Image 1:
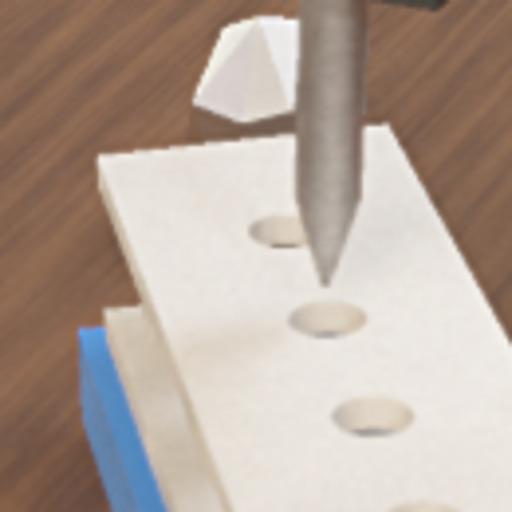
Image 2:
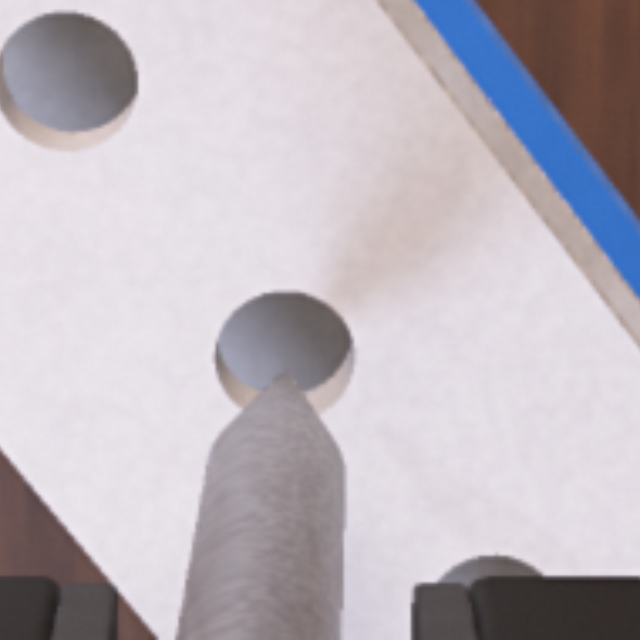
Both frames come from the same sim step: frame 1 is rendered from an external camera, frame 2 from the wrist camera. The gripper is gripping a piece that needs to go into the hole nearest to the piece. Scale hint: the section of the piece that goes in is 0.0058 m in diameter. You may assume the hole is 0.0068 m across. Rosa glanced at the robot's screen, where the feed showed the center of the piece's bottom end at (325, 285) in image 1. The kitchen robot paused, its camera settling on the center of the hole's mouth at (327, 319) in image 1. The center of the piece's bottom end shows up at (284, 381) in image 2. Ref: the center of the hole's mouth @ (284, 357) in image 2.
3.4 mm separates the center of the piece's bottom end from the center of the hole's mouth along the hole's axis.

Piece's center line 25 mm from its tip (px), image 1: (333, 18)
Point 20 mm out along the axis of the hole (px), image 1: (322, 106)
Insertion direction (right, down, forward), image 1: [0.05, 0.92, 0.38]
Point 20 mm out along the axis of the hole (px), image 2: (289, 587)
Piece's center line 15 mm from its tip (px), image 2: (267, 555)
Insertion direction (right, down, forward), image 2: [-0.01, -0.17, 0.99]
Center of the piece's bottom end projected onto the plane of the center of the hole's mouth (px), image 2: (284, 349)
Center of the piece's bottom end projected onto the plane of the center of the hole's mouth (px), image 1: (325, 321)

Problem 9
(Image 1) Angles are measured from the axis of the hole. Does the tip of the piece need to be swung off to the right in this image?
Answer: Yes.

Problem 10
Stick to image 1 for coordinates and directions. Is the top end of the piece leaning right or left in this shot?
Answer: Right.

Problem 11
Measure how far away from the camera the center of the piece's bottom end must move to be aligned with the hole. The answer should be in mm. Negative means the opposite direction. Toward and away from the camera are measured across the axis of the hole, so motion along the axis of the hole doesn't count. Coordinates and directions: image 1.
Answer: 0.4

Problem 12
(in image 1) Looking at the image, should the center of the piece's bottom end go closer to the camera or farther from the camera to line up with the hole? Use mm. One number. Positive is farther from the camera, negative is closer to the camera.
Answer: 0.4
